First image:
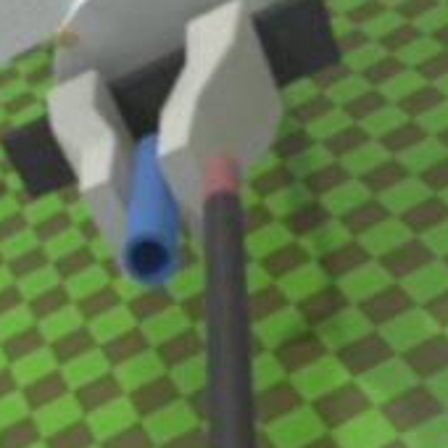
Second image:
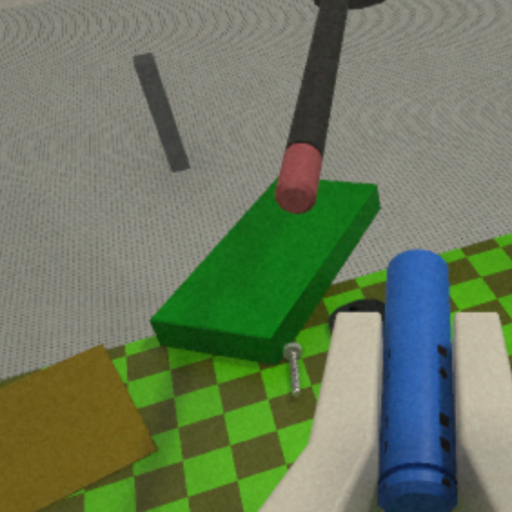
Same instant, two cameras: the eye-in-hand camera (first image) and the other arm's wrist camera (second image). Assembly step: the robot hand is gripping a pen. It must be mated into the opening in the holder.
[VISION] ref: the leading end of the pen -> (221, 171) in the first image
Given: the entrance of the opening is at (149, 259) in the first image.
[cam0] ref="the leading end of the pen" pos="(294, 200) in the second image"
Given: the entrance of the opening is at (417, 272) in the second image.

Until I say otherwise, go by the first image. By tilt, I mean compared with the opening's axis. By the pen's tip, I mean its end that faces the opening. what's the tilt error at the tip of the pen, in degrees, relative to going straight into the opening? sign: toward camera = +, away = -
+3°
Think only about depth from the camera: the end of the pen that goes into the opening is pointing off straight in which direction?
Toward the camera
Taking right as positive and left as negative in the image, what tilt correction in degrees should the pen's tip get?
2°
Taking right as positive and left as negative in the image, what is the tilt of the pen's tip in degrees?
-2°
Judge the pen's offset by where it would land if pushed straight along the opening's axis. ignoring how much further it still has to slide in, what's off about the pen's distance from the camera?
it's too close
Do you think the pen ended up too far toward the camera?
Yes
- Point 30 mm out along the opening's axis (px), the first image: (142, 340)
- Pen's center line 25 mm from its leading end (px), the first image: (224, 243)
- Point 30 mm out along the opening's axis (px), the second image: (417, 174)
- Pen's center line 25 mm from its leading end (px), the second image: (309, 127)
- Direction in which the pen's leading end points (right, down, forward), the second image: [0.00, 0.71, -0.71]
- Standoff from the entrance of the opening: 5 mm
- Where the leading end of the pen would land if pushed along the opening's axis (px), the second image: (291, 219)
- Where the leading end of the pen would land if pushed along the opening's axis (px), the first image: (221, 159)
